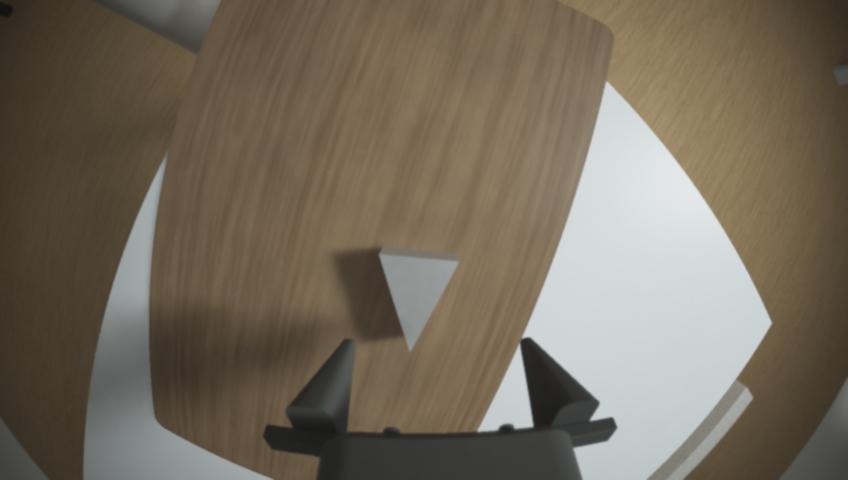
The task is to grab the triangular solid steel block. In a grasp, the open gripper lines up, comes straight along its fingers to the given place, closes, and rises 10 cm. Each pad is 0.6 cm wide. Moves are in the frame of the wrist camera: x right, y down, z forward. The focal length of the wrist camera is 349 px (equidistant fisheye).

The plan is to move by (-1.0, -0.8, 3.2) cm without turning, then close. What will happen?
The fingers miss it, and close on air.

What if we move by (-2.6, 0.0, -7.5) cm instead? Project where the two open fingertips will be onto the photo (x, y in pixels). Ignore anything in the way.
(205, 414) and (495, 435)

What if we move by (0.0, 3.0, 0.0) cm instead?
(358, 404) and (516, 401)
